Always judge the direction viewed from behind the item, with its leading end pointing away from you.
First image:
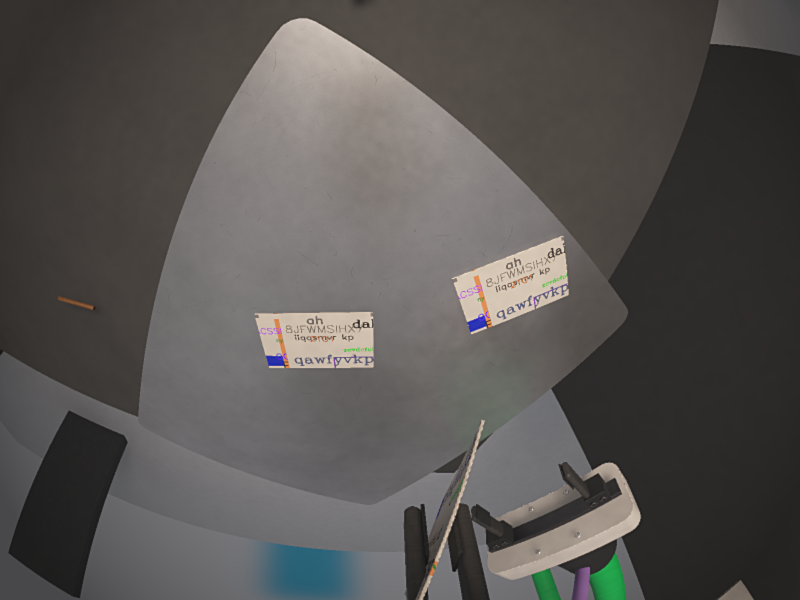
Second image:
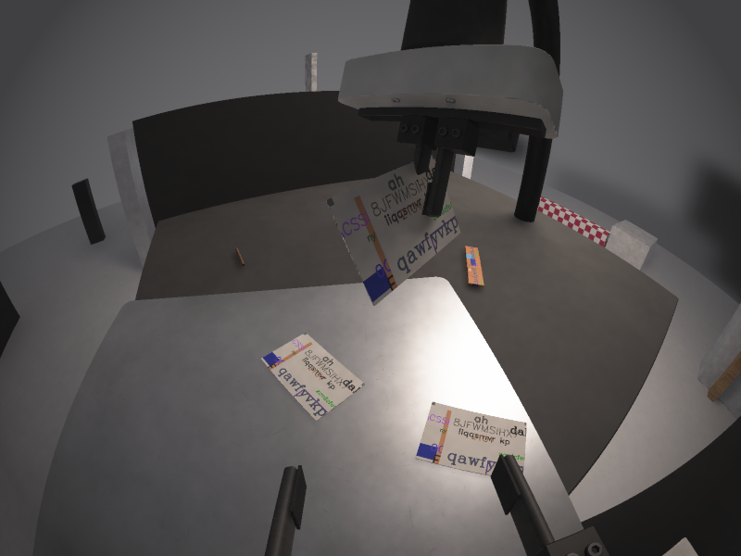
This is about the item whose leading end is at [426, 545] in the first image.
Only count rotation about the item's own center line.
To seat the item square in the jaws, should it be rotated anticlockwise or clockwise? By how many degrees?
23° anticlockwise
